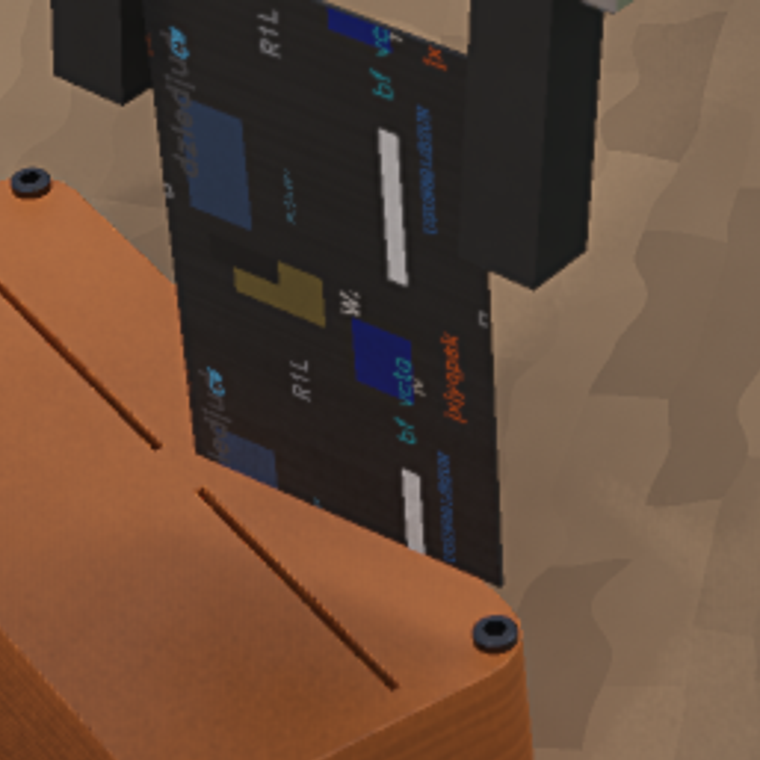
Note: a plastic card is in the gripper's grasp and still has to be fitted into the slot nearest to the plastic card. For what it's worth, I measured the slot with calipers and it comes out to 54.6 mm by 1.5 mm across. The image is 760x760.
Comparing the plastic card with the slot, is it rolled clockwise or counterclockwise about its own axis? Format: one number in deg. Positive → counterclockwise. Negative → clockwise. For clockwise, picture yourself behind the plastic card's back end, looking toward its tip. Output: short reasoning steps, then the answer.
Across its tip, its midline runs from (204, 456) to (493, 583)
Matched to the slot, that would run from (254, 427) to (444, 616)
So it's rolled about 21° counterclockwise
Final answer: 21
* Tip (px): (346, 519)
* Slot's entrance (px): (294, 585)
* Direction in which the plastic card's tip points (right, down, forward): [0.00, 0.72, 0.69]
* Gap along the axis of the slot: 11.5 mm
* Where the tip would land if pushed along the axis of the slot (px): (354, 579)
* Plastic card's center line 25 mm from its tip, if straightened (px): (327, 380)
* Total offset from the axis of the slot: 8.7 mm
